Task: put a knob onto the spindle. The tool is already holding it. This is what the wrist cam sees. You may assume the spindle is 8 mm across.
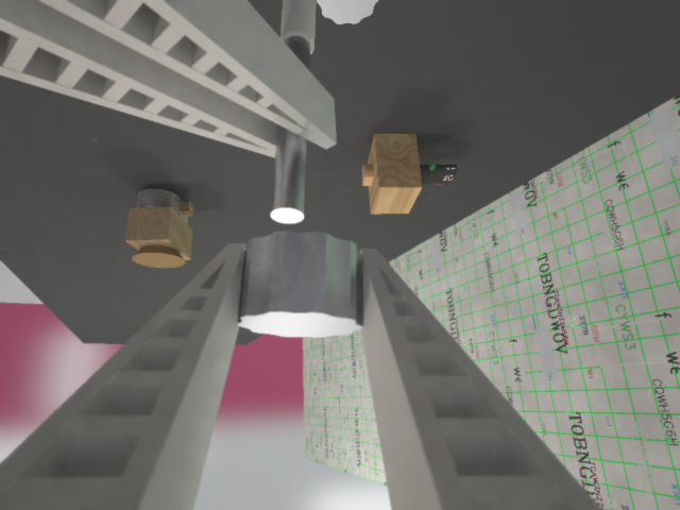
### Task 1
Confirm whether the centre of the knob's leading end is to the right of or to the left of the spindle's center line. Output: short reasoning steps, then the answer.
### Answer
Leading end at [303, 254], spindle at [287, 216]
Gap along the axis ≈ 10.3 mm
Pushed straight on, it lands at [305, 215]
Its miss has a component of 18.2 px right
Scale that way ≈ 4.08 px/mm
Offset = 18.2 / 4.08 = 4.5 mm
So: right
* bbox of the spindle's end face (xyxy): [271, 208, 303, 223]
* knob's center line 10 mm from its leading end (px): [301, 295]
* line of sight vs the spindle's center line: 64 deg
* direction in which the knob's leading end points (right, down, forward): [0.02, -0.93, 0.36]
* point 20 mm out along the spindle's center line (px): [282, 294]
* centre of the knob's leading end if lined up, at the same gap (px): [285, 254]
